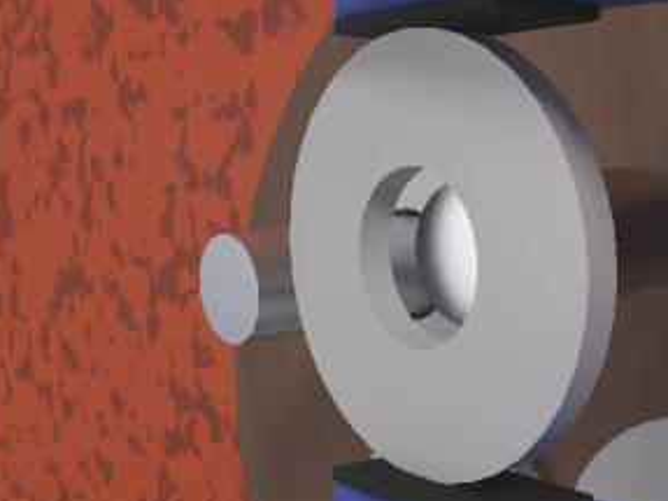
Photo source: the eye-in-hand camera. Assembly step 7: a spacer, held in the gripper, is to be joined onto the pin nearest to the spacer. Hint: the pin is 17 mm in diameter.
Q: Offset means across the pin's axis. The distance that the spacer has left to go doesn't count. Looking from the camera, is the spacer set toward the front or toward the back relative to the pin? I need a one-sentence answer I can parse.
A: It is set toward the front.
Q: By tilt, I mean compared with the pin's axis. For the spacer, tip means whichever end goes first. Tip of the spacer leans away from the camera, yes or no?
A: No
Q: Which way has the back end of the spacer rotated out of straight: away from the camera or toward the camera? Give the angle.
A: Away from the camera, 3°
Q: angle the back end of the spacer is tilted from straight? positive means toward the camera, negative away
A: -3°
